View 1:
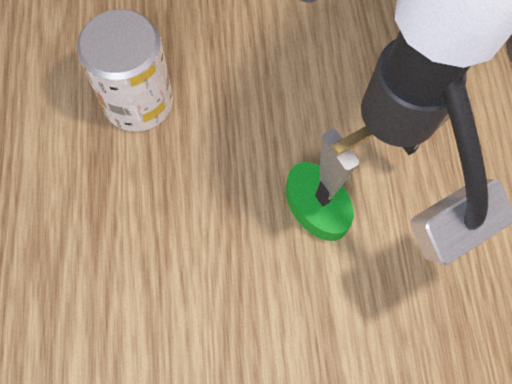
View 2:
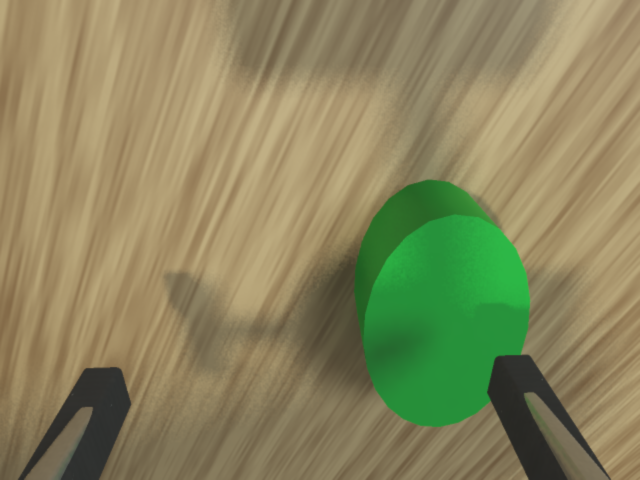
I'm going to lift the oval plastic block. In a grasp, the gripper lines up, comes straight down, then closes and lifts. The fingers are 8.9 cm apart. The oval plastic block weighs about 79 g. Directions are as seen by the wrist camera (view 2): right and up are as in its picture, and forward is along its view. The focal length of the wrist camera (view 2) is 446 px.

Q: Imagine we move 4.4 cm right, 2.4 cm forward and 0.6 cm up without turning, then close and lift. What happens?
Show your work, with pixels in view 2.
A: Open fingertips: [311, 341] and [606, 332]
Their height above the table: 3.0 cm
Way in: clear.
Between the pads: nothing. They close 0.3 cm short of it.
Answer: The fingers miss it, and close on air.
